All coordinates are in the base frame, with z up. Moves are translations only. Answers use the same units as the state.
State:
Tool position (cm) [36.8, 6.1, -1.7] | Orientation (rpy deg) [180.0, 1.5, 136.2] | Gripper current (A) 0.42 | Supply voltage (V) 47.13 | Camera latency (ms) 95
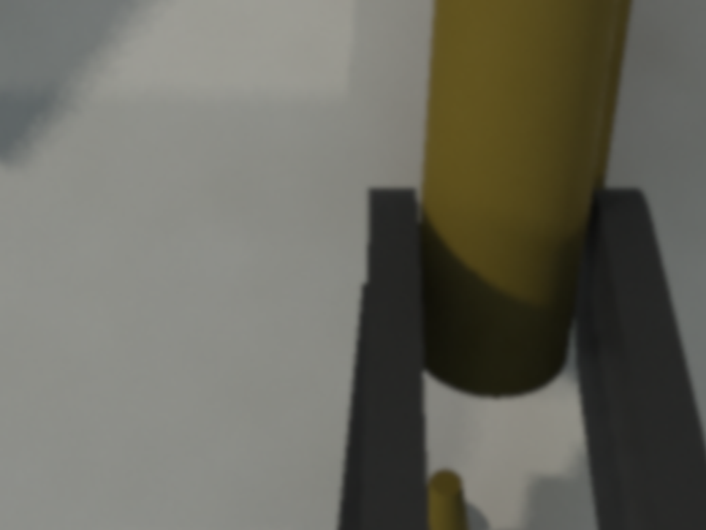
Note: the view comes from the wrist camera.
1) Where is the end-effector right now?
[36.8, 6.1, -1.7]
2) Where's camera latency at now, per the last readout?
95 ms
